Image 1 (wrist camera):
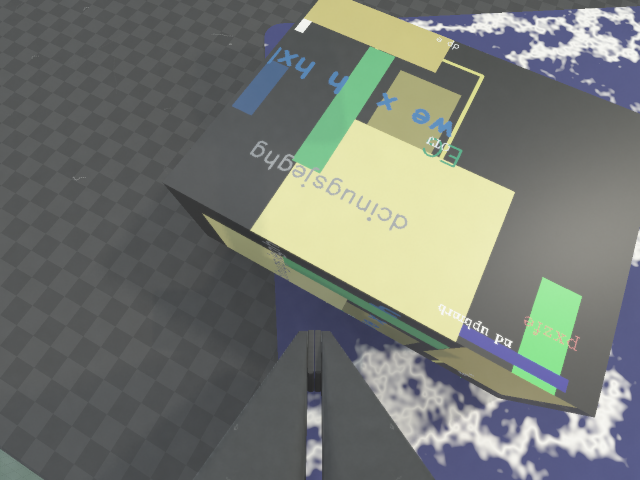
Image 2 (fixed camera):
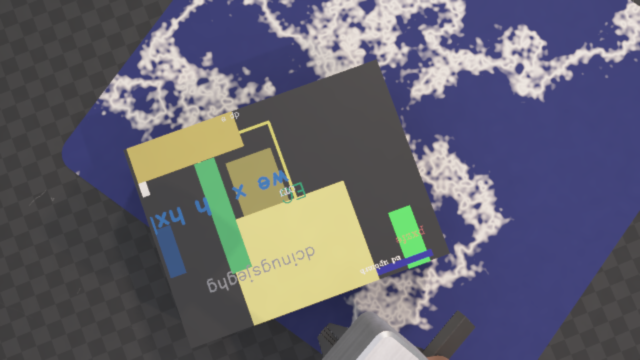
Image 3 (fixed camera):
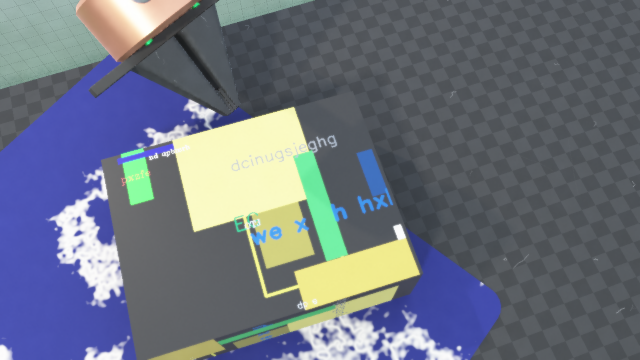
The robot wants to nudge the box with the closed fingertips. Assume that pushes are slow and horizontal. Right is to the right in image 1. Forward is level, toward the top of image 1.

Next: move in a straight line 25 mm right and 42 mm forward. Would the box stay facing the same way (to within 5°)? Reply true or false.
true

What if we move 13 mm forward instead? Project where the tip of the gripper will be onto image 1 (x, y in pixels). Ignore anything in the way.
(314, 302)

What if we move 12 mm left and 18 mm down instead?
(284, 342)
